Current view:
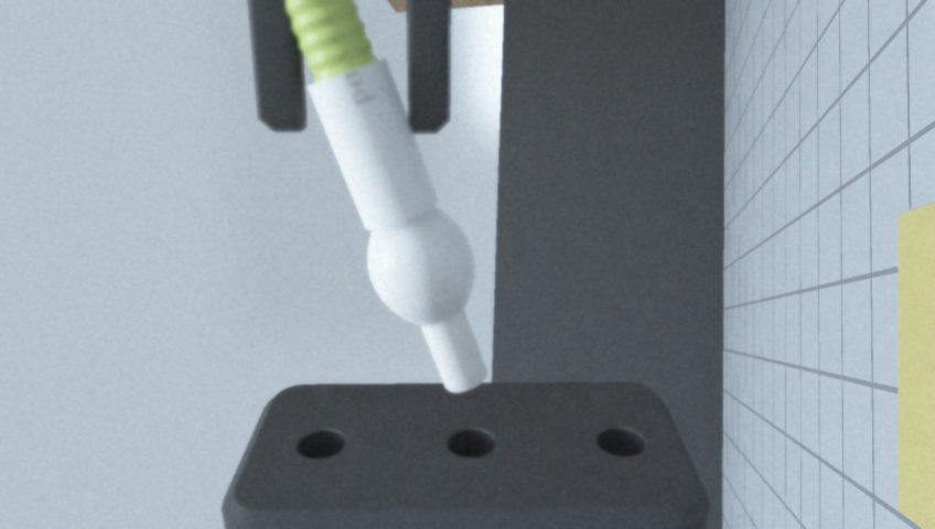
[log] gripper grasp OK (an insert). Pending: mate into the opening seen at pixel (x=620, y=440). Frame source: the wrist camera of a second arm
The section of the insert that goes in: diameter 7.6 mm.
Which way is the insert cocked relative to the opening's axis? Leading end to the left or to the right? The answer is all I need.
Right
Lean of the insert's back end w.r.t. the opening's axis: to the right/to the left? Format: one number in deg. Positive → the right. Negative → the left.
-19
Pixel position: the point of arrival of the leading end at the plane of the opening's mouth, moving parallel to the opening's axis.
(467, 444)
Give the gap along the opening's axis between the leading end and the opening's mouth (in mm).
13.2
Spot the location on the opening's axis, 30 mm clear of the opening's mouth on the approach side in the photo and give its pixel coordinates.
(635, 286)
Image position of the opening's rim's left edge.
(597, 439)
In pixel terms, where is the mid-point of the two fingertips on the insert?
(356, 130)
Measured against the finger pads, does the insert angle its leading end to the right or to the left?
Right
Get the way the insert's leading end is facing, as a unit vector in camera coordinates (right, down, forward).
[0.33, 0.89, 0.31]
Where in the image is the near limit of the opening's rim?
(622, 455)
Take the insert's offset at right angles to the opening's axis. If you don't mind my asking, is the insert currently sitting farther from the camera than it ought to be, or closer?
closer
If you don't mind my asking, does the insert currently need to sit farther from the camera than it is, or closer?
farther
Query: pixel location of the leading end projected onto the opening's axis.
(626, 376)
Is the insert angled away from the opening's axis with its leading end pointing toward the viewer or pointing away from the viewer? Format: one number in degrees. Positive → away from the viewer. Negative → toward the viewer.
-1
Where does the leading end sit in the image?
(467, 379)
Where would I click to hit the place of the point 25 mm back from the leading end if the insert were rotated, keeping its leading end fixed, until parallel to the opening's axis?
(466, 241)
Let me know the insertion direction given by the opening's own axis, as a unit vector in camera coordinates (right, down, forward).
[0.00, 0.92, 0.39]
